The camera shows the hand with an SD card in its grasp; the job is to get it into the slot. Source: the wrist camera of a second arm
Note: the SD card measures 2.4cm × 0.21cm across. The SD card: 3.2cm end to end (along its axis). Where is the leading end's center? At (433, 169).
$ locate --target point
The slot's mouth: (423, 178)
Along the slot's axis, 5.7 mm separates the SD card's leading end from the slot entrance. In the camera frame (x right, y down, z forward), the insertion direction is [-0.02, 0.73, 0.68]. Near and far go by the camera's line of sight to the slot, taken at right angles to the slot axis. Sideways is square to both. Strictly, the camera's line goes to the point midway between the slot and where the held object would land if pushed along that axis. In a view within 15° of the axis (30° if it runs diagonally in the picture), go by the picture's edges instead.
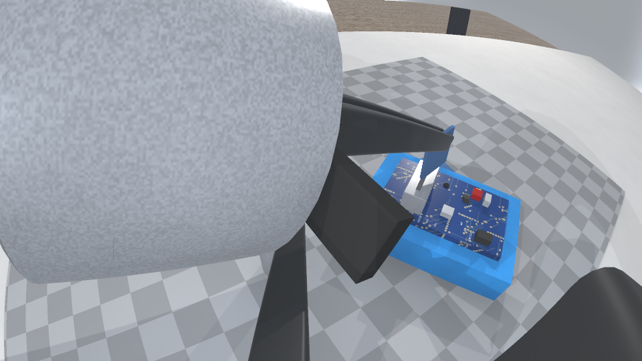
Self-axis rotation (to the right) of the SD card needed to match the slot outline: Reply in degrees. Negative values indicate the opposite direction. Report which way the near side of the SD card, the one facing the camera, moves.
25
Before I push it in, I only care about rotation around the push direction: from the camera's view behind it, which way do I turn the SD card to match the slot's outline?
Counterclockwise
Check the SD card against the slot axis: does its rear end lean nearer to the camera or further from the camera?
Nearer
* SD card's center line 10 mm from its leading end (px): (435, 159)
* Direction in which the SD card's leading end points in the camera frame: [0.13, 0.62, 0.78]
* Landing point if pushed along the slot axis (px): (430, 175)
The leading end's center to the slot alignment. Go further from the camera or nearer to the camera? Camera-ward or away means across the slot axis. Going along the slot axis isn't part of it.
Nearer
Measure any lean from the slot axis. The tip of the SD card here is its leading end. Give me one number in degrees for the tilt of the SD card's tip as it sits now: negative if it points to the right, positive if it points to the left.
-3°
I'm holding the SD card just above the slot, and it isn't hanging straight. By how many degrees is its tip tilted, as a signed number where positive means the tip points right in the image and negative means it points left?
3°
